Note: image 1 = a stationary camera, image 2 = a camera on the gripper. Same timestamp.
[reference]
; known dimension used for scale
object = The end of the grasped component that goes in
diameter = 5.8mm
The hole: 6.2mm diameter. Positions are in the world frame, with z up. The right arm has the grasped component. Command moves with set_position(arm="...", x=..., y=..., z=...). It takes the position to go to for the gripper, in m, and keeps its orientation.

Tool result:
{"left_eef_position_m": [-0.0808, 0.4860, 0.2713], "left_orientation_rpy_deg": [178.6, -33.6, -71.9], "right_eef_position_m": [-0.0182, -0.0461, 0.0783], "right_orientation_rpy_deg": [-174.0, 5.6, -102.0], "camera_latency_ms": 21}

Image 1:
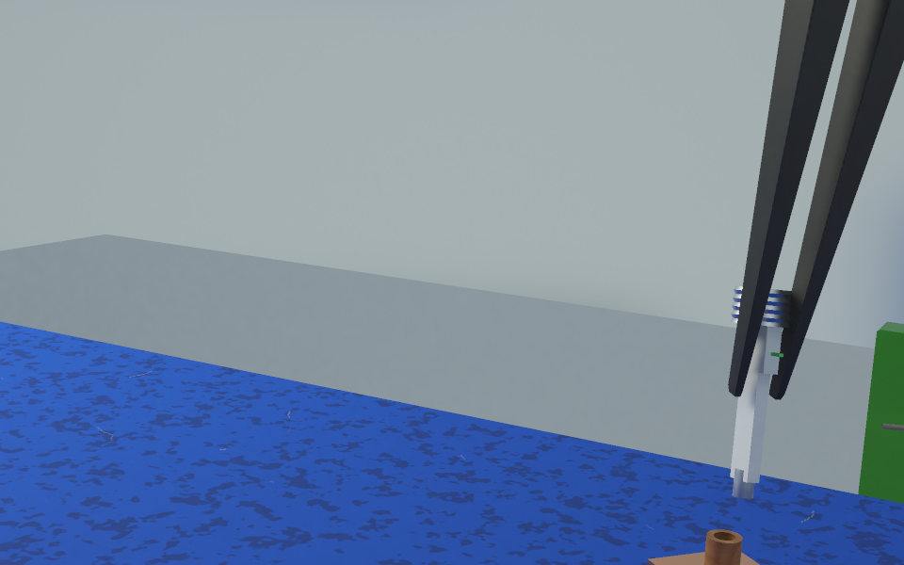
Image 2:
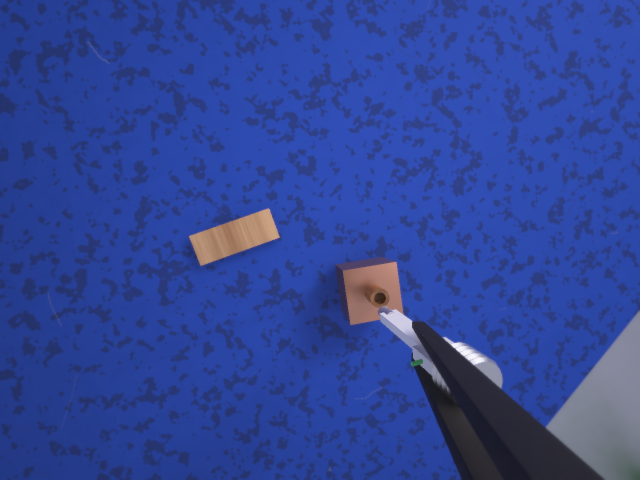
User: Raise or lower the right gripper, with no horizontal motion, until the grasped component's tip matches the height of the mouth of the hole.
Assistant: set_position(arm="right", x=-0.0182, y=-0.0461, z=0.0658)
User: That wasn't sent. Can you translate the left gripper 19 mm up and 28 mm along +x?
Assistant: set_position(arm="left", x=-0.0528, y=0.4860, z=0.2903)
